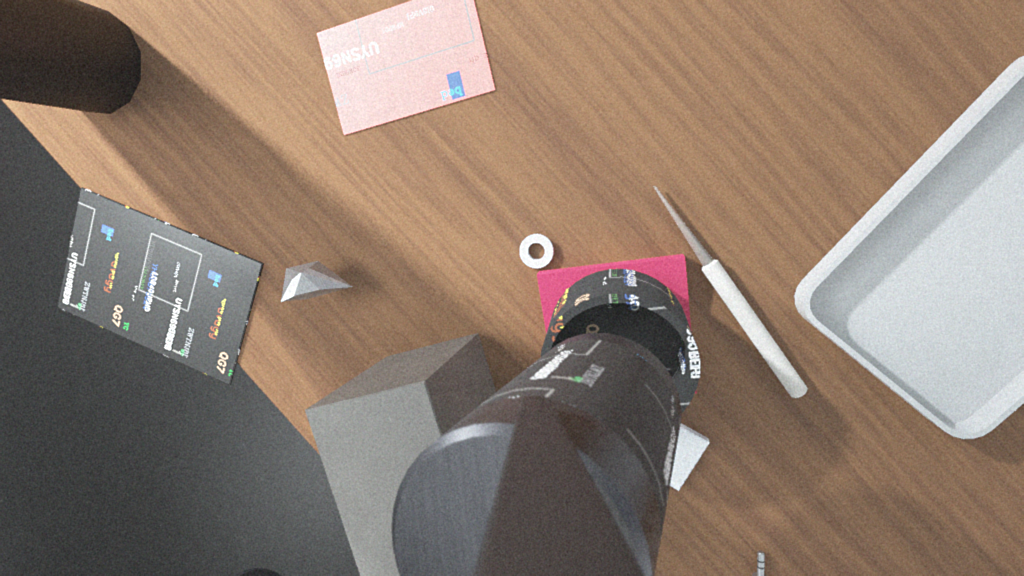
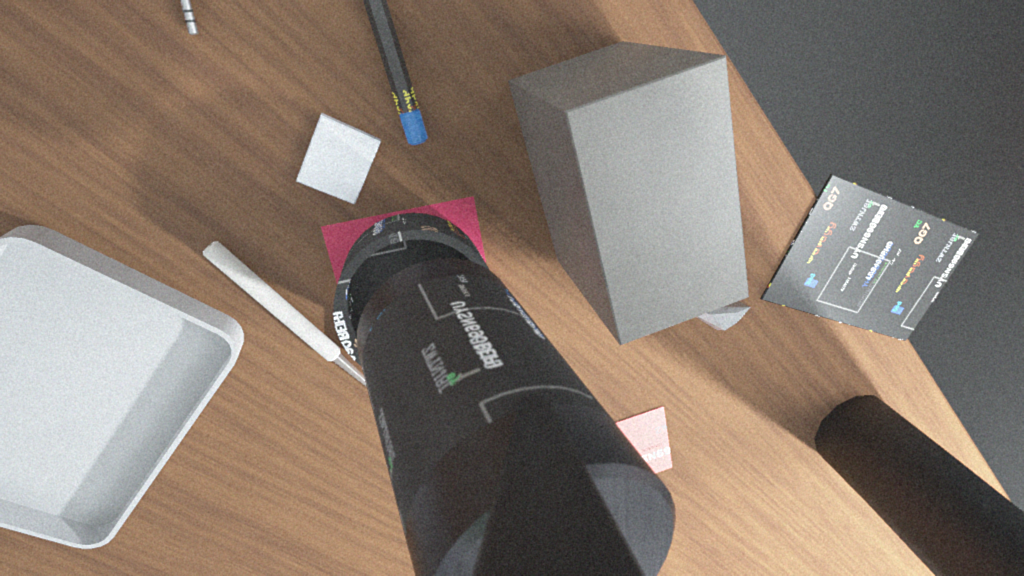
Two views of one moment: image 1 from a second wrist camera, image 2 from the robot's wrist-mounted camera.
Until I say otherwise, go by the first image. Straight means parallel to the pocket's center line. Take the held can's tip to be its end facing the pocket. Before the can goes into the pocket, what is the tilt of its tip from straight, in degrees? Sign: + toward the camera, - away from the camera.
-10°

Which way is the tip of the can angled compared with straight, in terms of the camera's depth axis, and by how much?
Away from the camera, 10°

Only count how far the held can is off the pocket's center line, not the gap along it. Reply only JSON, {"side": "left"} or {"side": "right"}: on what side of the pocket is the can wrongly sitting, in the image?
{"side": "left"}

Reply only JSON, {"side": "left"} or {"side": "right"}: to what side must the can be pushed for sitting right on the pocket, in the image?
{"side": "right"}

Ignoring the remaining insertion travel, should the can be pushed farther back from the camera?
No.

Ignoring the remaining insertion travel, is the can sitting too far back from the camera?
Yes.

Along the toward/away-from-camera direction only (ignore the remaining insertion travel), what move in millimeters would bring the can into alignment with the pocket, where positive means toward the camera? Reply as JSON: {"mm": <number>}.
{"mm": 2.4}

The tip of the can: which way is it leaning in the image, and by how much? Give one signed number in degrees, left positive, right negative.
-10°
